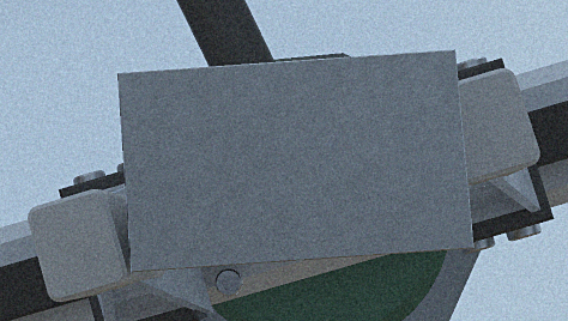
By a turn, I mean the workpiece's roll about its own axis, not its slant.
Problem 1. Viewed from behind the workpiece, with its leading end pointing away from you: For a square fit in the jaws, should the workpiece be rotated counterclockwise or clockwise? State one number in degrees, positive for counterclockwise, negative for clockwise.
-12.2
